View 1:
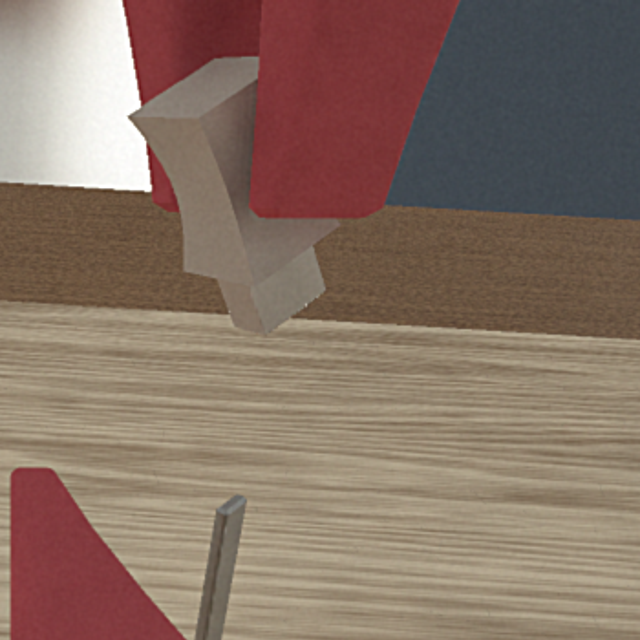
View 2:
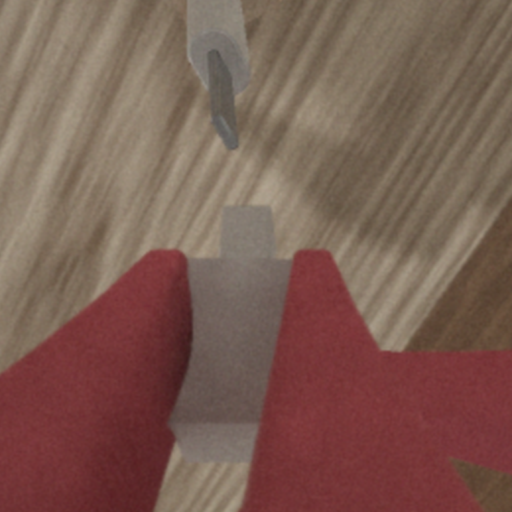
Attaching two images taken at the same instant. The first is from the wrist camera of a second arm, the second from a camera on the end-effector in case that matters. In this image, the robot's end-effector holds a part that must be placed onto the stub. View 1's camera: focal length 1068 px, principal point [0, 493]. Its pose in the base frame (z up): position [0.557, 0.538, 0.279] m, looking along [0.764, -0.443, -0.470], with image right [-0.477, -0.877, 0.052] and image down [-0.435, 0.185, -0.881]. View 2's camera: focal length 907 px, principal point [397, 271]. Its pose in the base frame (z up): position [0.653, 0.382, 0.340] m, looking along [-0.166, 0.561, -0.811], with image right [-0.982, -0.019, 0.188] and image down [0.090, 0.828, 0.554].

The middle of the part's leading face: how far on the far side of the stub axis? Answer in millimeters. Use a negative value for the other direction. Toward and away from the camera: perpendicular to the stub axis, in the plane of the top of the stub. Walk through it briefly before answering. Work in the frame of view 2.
View 2: leading end at [250, 226], stub at [224, 134]
View 1: leading end at [280, 310], stub at [232, 502]
Let g be the gap along the axis, d the offset away from view 2's camera, and s the offset to the right in view 2
s ≈ 2.4 mm
In view 2 it looks 12.0 mm out along the axis: 0.43 g + 0.9 d - 0.02 s = 12.0
In view 1 it looks 24.5 mm out along the axis: 0.89 g - 0.32 d - 0.33 s = 24.5
Solving: g = 28.4 mm, d = -0.2 mm
So: -0.2

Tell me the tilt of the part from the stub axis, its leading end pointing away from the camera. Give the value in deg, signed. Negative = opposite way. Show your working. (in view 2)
If it were straight, the part would be seen about 31° from end-on
It's seen about 58° from end-on
Its tail end leans 58 - 31 = 27° farther from the camera, so its leading end points closer to the camera
So: -27

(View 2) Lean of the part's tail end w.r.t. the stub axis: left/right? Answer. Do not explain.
left

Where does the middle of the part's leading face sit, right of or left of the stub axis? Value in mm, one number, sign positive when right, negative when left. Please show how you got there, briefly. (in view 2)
Leading end at [250, 226], stub at [224, 134]
Gap along the axis ≈ 28.4 mm
Pushed straight on, it lands at [240, 132]
Its miss has a component of 15.4 px right
Scale that way ≈ 6.55 px/mm
Offset = 15.4 / 6.55 = 2.4 mm
So: +2.4

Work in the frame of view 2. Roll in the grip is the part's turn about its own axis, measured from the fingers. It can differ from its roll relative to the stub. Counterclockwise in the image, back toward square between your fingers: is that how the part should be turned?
Yes

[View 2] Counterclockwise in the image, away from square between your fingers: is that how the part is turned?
No

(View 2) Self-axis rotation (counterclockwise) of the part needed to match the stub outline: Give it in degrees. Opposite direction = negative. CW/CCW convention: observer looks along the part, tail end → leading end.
+23

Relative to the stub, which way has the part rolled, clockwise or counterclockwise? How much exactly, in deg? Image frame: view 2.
23° clockwise

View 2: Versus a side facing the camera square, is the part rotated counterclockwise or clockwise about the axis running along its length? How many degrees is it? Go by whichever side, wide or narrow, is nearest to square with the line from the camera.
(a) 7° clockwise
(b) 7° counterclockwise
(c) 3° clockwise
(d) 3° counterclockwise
b
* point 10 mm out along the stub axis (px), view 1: [243, 436]
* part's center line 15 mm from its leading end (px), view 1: [244, 201]
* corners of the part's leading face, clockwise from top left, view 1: [233, 328], [293, 284], [328, 291], [265, 337]
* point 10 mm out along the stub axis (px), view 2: [227, 163]
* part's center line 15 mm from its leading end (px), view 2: [243, 331]
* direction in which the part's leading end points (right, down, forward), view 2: [-0.02, -0.87, 0.49]
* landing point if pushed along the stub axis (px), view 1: [243, 509]

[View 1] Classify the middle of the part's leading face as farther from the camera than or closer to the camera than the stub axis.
closer

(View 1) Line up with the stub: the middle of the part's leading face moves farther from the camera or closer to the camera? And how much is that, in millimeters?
1.6 mm farther

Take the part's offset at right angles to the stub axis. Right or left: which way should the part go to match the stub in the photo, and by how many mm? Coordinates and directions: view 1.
Left, 1.7 mm

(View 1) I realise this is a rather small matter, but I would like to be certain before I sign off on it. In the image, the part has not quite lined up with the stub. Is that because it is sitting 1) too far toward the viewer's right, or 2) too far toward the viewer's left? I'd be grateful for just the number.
1
